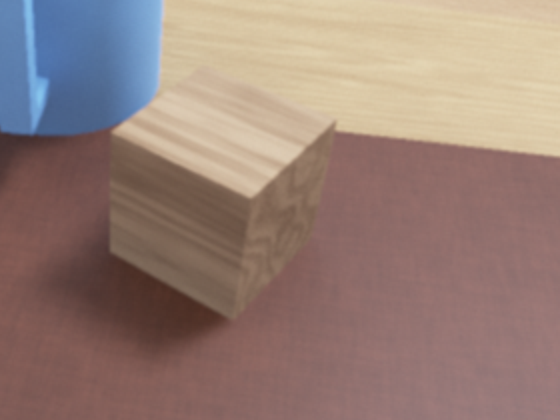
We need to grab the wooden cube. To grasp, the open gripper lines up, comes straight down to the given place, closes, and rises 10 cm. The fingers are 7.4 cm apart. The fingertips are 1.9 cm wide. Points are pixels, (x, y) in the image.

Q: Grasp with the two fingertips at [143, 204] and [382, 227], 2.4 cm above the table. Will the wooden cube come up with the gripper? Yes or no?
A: No
